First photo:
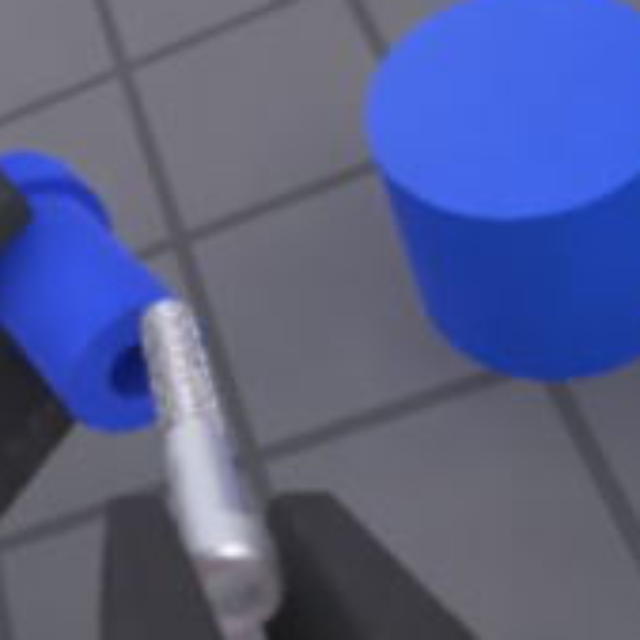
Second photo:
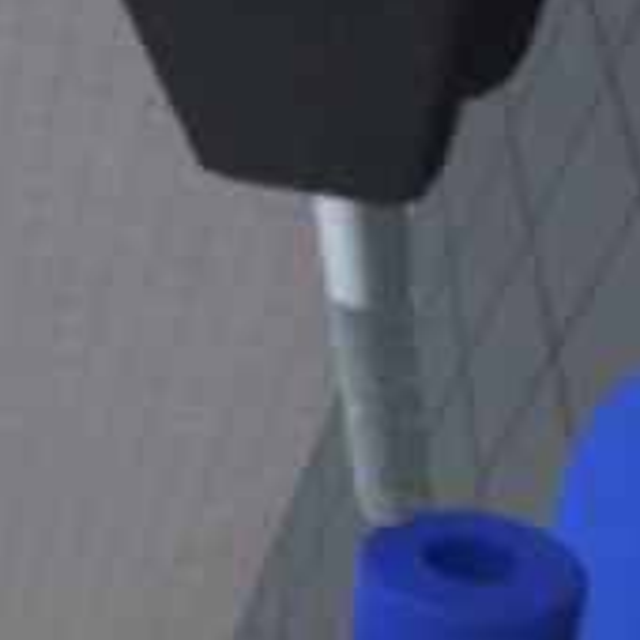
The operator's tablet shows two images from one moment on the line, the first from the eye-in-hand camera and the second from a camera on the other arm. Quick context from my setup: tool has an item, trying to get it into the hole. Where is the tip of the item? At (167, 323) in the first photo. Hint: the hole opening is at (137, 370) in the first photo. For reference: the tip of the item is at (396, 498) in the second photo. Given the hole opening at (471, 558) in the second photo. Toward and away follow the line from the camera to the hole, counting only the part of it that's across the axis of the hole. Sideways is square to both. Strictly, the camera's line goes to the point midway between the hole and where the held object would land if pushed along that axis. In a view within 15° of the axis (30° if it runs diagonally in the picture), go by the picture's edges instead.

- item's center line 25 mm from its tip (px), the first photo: (219, 556)
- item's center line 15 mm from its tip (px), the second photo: (368, 275)
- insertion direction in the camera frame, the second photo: [0.00, 0.90, 0.43]
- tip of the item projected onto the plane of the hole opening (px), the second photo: (393, 524)
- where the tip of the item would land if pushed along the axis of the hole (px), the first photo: (156, 312)
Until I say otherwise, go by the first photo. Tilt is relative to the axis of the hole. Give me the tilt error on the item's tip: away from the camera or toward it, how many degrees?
Away from the camera, 15°
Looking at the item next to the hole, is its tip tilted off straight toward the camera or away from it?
Its tip is tilted off away from the camera.
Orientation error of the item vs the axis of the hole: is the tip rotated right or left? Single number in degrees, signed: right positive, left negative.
+17
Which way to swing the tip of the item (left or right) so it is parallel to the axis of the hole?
left
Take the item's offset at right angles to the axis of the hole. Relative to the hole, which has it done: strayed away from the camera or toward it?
toward
